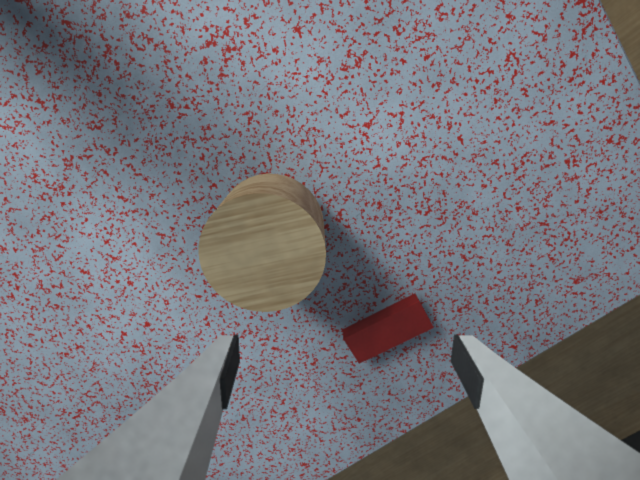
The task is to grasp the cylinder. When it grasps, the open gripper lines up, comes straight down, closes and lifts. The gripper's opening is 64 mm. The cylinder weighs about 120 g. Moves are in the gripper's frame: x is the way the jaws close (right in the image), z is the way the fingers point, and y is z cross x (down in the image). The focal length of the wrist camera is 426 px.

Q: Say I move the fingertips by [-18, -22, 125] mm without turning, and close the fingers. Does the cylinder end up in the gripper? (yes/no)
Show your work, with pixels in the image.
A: Open fingertips: [242, 186] and [356, 187]
Their height above the table: 34 mm
Way in: a finger hits the cylinder at [234, 203].
Answer: no

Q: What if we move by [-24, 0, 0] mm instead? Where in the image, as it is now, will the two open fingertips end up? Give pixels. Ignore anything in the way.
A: [157, 347] and [371, 347]

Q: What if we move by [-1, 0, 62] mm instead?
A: [259, 266] and [405, 267]
